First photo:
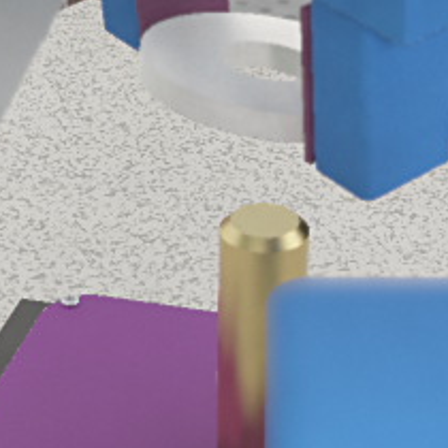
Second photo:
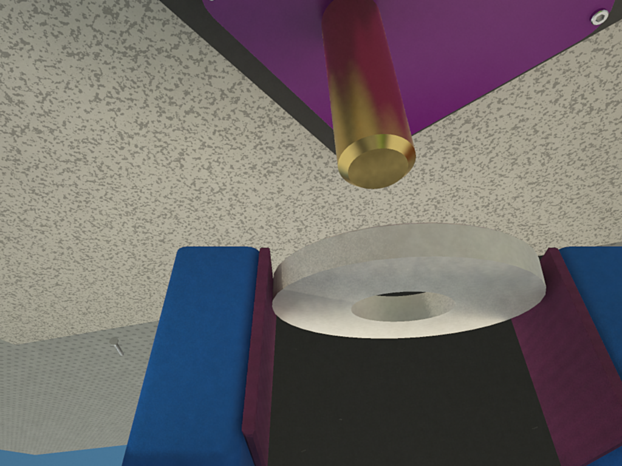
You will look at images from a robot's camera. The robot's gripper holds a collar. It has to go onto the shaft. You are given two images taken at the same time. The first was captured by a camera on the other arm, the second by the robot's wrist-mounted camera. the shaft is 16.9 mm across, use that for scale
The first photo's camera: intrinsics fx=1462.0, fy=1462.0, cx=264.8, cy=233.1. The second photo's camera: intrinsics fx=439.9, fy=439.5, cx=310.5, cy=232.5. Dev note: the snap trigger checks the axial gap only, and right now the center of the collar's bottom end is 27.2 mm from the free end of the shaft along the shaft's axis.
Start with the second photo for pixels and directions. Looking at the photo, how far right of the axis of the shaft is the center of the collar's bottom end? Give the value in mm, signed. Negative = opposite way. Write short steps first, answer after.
Leading end at (399,280), shaft at (377,169)
Gap along the axis ≈ 27.2 mm
Pushed straight on, it lands at (378,166)
Its miss has a component of 1.1 px right
Scale that way ≈ 4.75 px/mm
Offset = 1.1 / 4.75 = 0.2 mm
Answer: +0.2
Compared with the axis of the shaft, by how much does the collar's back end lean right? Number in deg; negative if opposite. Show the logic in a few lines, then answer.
Leading end at (399,280)
10 mm back along its center line: (404,336)
If it were straight, that would be at (409,334)
The difference has a component of 5.0 px left
At about 6.08 px/mm, that's 5.0 / 6.08 = 0.8 mm
Its back end leans asin(0.8 / 10) = 5° that way, so its leading end points right
Answer: -5
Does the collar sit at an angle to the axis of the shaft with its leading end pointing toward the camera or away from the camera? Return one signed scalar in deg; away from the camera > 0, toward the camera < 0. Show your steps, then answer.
If it were straight, the collar would be seen about 64° from end-on
It's seen about 70° from end-on
Its back end leans 70 - 64 = 6° away from the camera, so its leading end points toward the camera
Answer: -6
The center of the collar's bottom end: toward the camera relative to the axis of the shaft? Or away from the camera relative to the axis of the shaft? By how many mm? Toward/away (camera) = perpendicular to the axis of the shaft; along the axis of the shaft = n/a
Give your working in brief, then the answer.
The second photo: leading end at (399,280), shaft at (377,169)
The first photo: leading end at (264,87), shaft at (264,219)
Let g be the gap along the axis, d the offset away from the second photo's camera, and s the offset to the right in the second photo
s ≈ 0.2 mm
In the second photo it looks 20.0 mm out along the axis: 0.76 g + 0.65 d = 20.0
In the first photo it looks -0.7 mm across the axis (right is positive): 0.59 d - 0.81 s = -0.7
Solving: g = 27.1 mm, d = -0.9 mm
Answer: Toward, 0.9 mm
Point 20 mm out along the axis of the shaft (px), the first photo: (267,122)
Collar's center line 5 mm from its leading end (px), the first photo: (269,61)
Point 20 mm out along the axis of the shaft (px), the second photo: (392,249)
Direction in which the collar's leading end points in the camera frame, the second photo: [0.00, -0.89, 0.45]
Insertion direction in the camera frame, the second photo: [-0.05, -0.83, 0.56]
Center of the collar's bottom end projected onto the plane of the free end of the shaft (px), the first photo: (260,221)
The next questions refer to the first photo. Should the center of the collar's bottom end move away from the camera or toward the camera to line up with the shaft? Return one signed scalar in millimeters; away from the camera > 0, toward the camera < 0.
+0.6
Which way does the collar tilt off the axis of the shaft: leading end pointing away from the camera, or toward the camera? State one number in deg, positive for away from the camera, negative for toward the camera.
-2
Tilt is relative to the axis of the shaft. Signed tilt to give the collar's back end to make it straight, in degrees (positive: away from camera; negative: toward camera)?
-2°
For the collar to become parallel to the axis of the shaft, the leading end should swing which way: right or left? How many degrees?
Right, 8°
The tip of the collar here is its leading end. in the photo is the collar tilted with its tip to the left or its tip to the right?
left
